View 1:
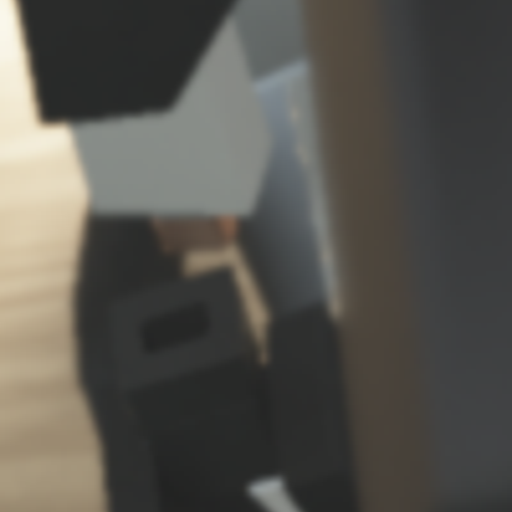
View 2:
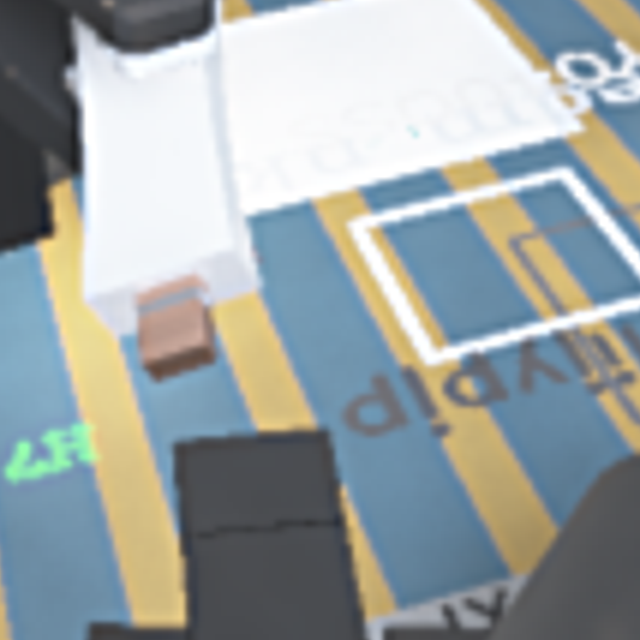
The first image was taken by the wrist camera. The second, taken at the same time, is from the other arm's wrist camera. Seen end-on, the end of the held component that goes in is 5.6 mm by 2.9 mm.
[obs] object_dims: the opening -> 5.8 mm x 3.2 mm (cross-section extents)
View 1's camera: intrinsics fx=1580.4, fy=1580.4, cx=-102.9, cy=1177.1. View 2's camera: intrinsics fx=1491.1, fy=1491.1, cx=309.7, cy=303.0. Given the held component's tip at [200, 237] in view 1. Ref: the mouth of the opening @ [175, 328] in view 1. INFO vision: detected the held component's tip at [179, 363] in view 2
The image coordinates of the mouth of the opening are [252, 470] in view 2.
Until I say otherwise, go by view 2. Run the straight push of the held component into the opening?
Not yet. Tilt the held component's tail end 5° away from the camera, pivoting on its tip. Twist it 22° counterclockwise, as seen from its tail end. Shift the held component 4.4 mm right and 0.6 mm away from the camera. Then push it straight in.
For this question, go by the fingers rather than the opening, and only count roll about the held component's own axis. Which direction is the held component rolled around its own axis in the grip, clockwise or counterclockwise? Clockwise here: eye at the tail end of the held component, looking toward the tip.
clockwise
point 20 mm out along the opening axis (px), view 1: [116, 187]
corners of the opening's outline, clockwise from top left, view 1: [140, 321], [206, 299], [210, 335], [143, 356]
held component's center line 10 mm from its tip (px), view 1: [171, 147]
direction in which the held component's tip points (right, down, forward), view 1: [0.39, 0.11, 0.91]
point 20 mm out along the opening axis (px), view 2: [225, 272]
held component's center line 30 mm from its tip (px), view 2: [153, 89]
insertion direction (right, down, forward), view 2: [0.13, 0.72, -0.68]
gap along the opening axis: 10.3 mm
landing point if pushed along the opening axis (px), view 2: [190, 472]
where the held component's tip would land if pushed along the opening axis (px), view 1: [225, 306]
